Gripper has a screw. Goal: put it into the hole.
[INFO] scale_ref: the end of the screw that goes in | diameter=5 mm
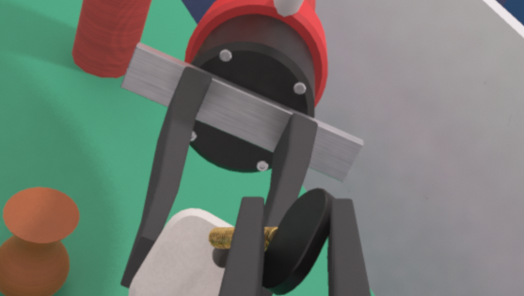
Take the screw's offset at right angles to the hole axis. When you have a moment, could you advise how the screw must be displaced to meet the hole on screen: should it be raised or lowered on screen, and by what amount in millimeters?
Lowered, 4.0 mm

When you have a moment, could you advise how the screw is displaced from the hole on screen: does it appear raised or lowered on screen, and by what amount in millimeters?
Raised, 4.0 mm

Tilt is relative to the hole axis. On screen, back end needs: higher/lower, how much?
Higher, 6°

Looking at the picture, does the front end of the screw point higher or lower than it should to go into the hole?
higher

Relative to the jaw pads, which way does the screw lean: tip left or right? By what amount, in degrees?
left, 30 degrees

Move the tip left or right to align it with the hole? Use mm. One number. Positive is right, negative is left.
1.8

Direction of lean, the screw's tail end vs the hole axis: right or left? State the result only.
right

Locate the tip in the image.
(217, 237)

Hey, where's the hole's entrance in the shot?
(224, 255)

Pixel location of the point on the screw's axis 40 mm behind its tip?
(301, 239)

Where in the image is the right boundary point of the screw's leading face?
(226, 237)

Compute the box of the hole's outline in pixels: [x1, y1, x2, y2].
[212, 242, 237, 268]

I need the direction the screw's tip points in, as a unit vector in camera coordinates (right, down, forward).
[-0.51, 0.16, 0.85]

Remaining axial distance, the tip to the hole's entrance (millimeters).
Unclear when looking along the axis: roughly 0 to 16 mm. A look from the side would help.

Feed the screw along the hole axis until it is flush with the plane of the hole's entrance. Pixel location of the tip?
(217, 238)
